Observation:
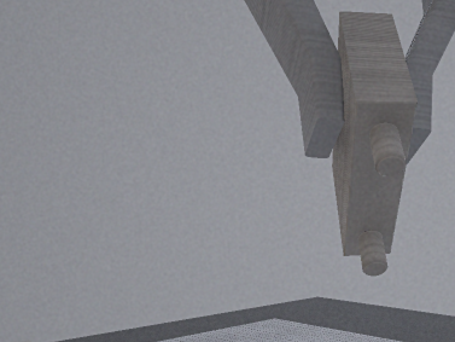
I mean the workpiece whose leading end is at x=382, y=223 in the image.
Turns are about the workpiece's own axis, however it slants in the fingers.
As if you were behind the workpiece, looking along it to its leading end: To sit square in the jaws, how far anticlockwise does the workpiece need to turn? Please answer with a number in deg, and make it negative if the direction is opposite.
+8

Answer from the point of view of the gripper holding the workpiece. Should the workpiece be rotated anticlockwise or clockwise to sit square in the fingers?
anticlockwise

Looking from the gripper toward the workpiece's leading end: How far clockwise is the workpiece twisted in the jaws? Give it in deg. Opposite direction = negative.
+8
